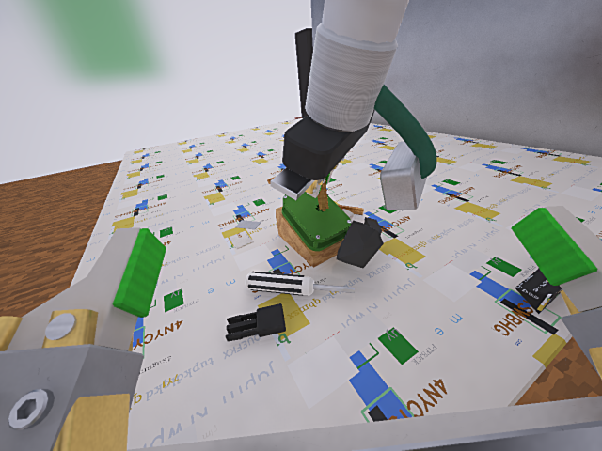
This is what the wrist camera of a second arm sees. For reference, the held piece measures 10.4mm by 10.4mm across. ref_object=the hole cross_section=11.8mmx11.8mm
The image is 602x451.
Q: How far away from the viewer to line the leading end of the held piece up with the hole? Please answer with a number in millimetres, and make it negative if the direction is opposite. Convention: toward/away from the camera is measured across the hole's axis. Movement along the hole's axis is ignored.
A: 0.5
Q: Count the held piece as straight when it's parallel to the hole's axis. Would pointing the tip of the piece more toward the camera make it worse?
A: No
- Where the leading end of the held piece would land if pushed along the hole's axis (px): (323, 208)
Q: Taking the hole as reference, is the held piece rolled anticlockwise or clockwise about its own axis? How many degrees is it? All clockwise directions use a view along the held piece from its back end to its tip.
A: Can't tell exactly from this view: probably between 38 deg clockwise and 0 deg. I'd look again from closer, or from another side.
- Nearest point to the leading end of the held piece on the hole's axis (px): (321, 206)
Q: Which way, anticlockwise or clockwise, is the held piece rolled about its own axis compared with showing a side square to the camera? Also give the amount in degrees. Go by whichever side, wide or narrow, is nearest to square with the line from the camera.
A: Hard to tell from this view: probably between 32 deg clockwise and 5 deg anticlockwise. A closer look or another angle would help.
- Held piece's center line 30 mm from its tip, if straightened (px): (329, 187)
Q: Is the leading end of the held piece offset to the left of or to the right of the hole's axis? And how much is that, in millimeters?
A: Right, 3.2 mm
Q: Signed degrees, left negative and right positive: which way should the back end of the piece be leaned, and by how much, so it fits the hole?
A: +13°
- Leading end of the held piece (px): (324, 207)
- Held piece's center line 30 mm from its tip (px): (321, 191)
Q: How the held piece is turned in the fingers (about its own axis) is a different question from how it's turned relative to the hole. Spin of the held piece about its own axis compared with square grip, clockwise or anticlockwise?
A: Anticlockwise
